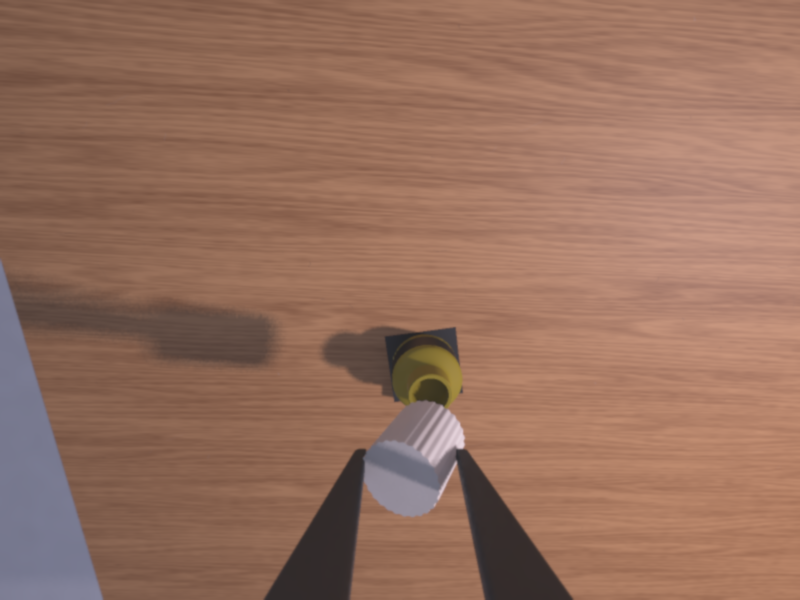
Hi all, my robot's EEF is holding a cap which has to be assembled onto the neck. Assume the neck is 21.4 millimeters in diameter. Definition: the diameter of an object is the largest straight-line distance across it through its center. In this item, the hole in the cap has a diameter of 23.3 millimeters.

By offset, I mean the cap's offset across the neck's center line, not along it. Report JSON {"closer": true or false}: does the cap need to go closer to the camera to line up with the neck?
{"closer": true}
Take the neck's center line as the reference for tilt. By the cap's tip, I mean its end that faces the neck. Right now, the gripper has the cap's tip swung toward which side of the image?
Right
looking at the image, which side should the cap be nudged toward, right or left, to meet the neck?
right
